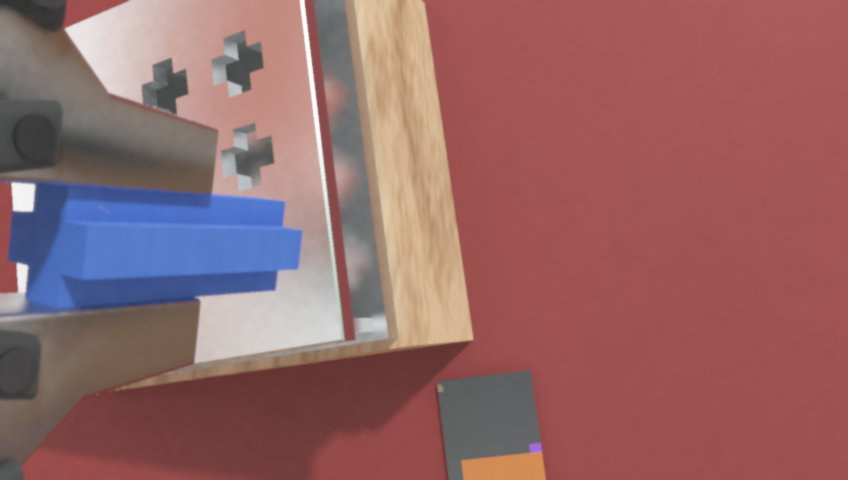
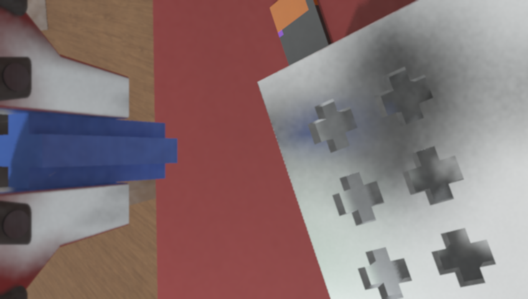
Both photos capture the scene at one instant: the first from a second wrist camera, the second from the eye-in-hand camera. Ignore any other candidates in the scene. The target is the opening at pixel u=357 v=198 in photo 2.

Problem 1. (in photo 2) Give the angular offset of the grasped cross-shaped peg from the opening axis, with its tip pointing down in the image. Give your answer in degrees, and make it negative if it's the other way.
+4
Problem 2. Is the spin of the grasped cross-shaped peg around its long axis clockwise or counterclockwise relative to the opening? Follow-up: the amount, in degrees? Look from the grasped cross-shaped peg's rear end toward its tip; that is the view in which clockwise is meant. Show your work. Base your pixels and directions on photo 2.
Across its tip, its midline runs from x=156, y=123 to x=156, y=178
Matched to the opening, that would run from x=149, y=125 to x=162, y=176
So it's rolled about 19° clockwise
Answer: 19° clockwise
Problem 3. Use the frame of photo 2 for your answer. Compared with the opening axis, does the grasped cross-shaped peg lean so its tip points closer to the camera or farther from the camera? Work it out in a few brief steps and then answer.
Tip at x=156, y=150
30 mm back along its center line: x=52, y=150
If it were straight, that would be at x=47, y=163
The difference has a component of 6.3 px closer to the camera
At about 3.09 px/mm, that's 6.3 / 3.09 = 2.0 mm
Its rear end leans asin(2.0 / 30) = 4° that way, so its tip points farther from the camera
Answer: farther
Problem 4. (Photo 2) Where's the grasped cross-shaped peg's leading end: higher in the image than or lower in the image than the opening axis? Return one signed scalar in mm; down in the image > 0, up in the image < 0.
-24.1
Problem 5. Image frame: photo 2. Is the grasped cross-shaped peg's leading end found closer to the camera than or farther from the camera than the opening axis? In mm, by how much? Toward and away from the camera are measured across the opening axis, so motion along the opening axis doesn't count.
33.2 mm farther
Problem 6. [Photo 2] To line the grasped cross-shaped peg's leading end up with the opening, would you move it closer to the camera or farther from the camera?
closer
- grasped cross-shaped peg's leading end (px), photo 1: x=265, y=243
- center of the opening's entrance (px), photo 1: x=247, y=156
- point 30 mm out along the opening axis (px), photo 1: x=142, y=129
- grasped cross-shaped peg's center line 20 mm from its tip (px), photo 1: x=164, y=243
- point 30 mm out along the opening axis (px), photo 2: x=306, y=220
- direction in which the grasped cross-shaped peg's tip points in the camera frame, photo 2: [0.50, 0.00, 0.87]
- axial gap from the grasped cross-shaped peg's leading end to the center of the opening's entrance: 37.5 mm
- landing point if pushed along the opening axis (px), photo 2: x=242, y=140
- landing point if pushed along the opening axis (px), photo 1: x=384, y=257
